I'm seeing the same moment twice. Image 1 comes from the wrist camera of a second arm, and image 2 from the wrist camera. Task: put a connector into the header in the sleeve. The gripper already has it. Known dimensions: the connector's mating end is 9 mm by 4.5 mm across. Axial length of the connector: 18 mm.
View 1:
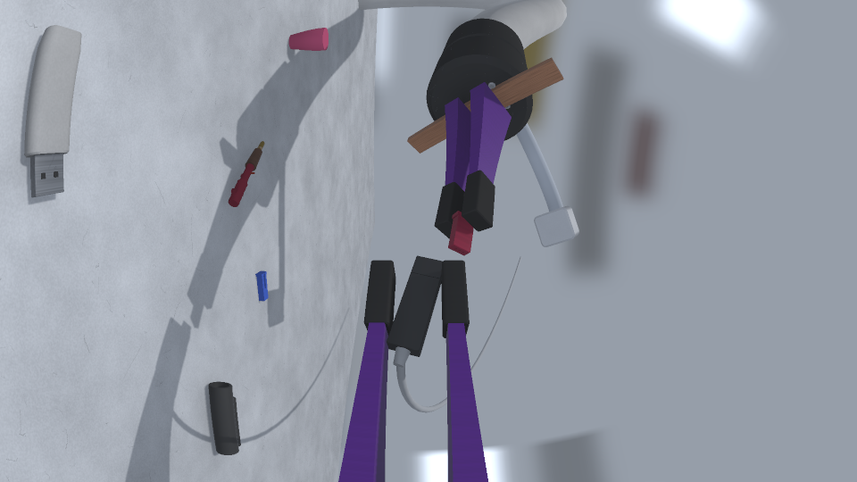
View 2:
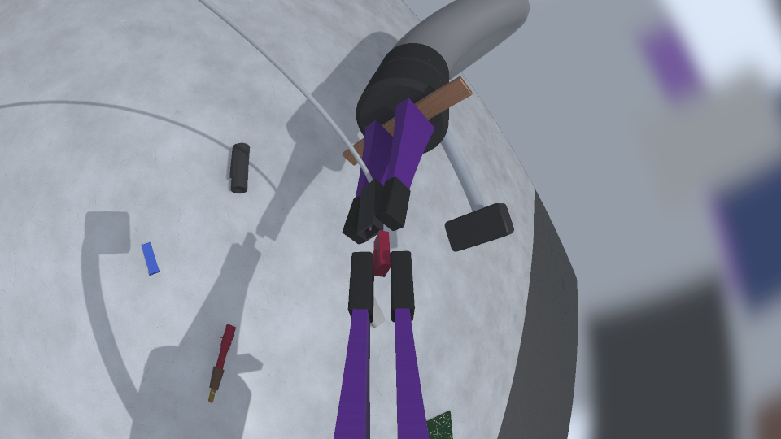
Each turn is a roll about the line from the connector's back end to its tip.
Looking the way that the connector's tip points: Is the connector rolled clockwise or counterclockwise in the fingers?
Clockwise

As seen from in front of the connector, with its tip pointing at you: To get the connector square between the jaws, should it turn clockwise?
Yes

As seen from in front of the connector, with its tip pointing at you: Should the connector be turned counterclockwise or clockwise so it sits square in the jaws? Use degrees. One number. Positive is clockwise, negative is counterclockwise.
18

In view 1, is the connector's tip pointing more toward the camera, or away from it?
Toward

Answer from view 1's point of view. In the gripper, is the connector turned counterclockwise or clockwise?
Counterclockwise
